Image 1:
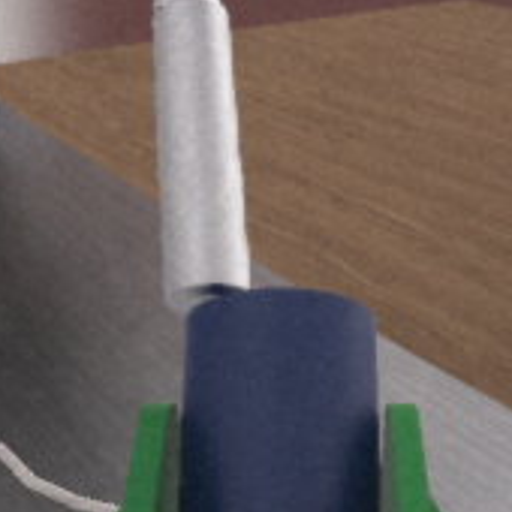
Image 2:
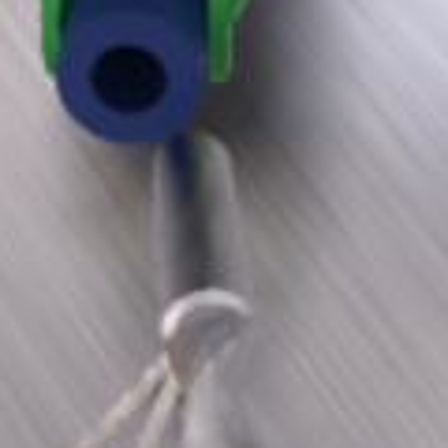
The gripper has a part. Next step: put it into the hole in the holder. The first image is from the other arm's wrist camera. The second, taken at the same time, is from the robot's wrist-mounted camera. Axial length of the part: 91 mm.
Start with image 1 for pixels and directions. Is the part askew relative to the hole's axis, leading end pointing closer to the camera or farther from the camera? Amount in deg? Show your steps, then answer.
Leading end at (209, 306)
30 mm back along its center line: (194, 84)
If it were straight, that would be at (217, 92)
The difference has a component of 9.1 px closer to the camera
At about 4.33 px/mm, that's 9.1 / 4.33 = 2.1 mm
Its back end leans asin(2.1 / 30) = 4° that way, so its leading end points farther from the camera
So: 4° farther
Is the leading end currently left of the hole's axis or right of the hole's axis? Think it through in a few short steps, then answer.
Leading end at (209, 306), hole at (280, 324)
Gap along the axis ≈ 5.9 mm
Pushed straight in, it lands at (207, 353)
Its miss has a component of 72.4 px left
Scale that way ≈ 9.13 px/mm
Offset = 72.4 / 9.13 = 7.9 mm
So: Left
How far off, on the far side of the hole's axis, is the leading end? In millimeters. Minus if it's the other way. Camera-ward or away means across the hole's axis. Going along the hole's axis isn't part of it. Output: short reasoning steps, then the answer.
Image 1: leading end at (209, 306), hole at (280, 324)
Image 2: leading end at (190, 162), hole at (128, 79)
Let g be the gap along the axis, d the offset away from image 1's camera, and s the offset to the right in image 1
s ≈ -7.9 mm
In image 1 it looks 2.1 mm out along the axis: 0.93 g - 0.36 d - 0.01 s = 2.1
In image 2 it looks 9.3 mm out along the axis: 0.46 g + 0.86 d + 0.23 s = 9.3
Solving: g = 5.9 mm, d = 9.7 mm
So: 9.7
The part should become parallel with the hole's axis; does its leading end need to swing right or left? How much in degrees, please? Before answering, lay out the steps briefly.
Leading end at (209, 306)
30 mm back along its center line: (194, 84)
If it were straight, that would be at (217, 92)
The difference has a component of 23.2 px left
At about 7.68 px/mm, that's 23.2 / 7.68 = 3.0 mm
Its back end leans asin(3.0 / 30) = 6° that way, so its leading end points right
So: 6° left
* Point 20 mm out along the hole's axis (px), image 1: (281, 161)
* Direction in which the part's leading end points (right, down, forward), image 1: [0.09, 0.86, -0.50]
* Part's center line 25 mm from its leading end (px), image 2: (202, 258)
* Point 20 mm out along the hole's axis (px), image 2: (113, 155)
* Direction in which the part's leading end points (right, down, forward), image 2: [-0.08, -0.41, 0.91]
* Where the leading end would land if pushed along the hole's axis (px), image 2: (192, 141)
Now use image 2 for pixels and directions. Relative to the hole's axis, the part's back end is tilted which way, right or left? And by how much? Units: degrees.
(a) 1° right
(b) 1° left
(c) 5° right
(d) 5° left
c
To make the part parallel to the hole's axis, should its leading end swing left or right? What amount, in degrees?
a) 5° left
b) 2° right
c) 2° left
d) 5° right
d
